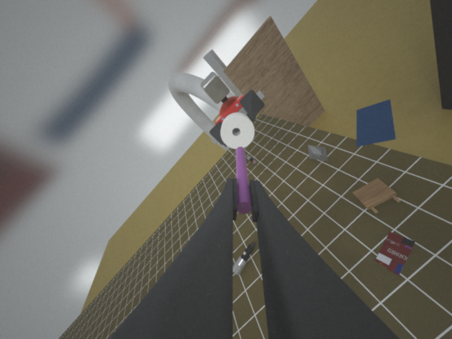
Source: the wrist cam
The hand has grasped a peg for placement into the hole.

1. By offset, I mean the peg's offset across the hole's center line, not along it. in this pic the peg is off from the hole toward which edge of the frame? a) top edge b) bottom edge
b

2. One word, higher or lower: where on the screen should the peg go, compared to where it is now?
higher

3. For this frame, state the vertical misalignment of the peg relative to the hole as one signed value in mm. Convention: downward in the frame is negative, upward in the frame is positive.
-2 mm

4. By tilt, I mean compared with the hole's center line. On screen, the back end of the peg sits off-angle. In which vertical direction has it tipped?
Down

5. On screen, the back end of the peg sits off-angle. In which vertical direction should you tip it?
Up

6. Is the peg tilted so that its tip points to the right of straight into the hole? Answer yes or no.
yes

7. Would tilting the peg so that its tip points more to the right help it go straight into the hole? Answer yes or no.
no
